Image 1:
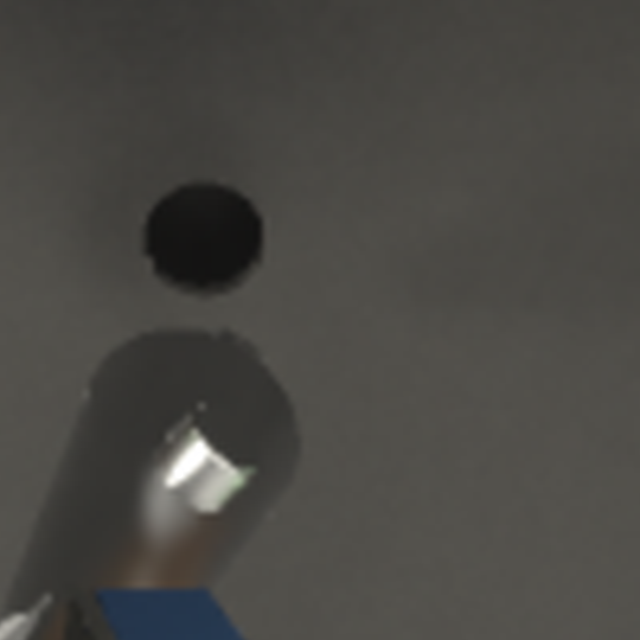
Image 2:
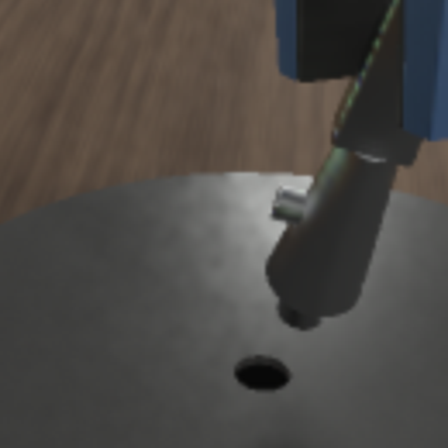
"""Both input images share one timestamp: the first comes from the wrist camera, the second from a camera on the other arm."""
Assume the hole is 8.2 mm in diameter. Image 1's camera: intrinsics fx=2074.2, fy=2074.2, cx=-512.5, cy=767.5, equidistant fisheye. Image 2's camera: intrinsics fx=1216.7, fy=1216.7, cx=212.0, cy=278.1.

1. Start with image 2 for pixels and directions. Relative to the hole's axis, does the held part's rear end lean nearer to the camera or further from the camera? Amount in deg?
nearer, 15°

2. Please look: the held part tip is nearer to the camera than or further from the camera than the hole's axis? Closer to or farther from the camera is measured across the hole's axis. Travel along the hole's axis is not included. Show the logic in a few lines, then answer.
Image 2: tip at (299, 310), hole at (262, 373)
Image 1: tip at (219, 378), hole at (204, 240)
Let g be the gap along the axis, d the offset away from image 2's camera, and s the offset to the right in image 2
s ≈ 4.2 mm
In image 2 it looks 9.3 mm out along the axis: 0.78 g + 0.63 d - 0.01 s = 9.3
In image 1 it looks -0.6 mm across the axis (right is positive): 0.7 d - 0.71 s = -0.6
Solving: g = 9.2 mm, d = 3.4 mm
Answer: further

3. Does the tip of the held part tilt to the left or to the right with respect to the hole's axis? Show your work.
Tip at (299, 310)
30 mm back along its center line: (363, 163)
If it were straight, that would be at (324, 120)
The difference has a component of 42.5 px to the right
At about 8.06 px/mm, that's 42.5 / 8.06 = 5.3 mm
Its rear end leans asin(5.3 / 30) = 10° that way, so its tip points to the left
Answer: left
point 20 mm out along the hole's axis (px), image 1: (229, 379)
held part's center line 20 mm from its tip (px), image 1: (134, 535)
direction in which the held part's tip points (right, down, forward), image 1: [0.51, -0.58, 0.64]
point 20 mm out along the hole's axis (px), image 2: (275, 257)
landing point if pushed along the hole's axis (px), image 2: (293, 362)
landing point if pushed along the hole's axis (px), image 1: (208, 314)
